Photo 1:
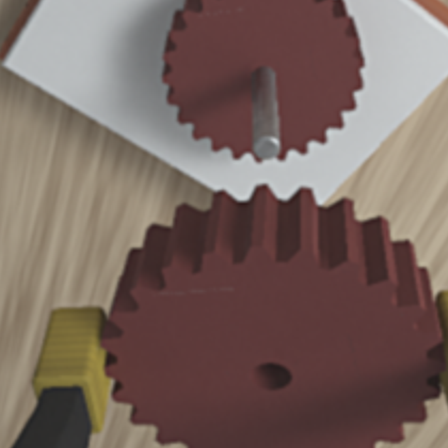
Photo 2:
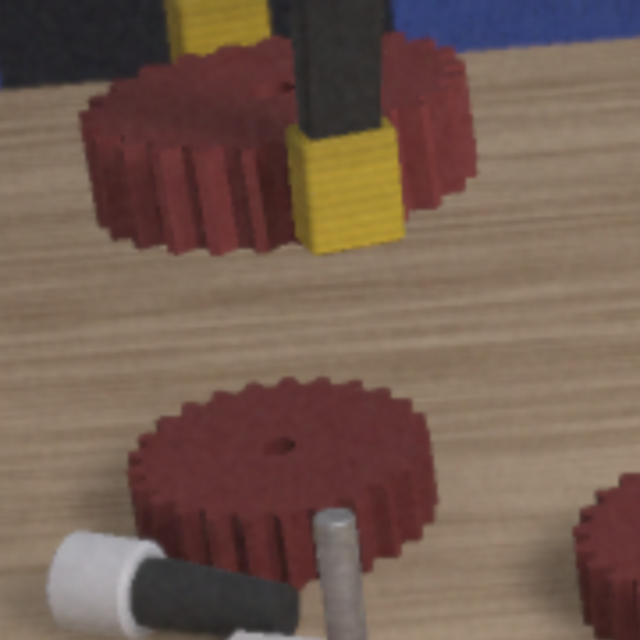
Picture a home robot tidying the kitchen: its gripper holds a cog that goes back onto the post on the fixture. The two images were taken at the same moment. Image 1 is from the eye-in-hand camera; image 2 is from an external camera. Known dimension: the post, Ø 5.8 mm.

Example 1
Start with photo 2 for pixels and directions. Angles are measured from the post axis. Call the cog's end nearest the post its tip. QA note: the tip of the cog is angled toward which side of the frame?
Right
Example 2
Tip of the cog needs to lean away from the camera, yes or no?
Yes
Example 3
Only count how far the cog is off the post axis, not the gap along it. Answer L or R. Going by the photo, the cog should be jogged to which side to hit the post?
R
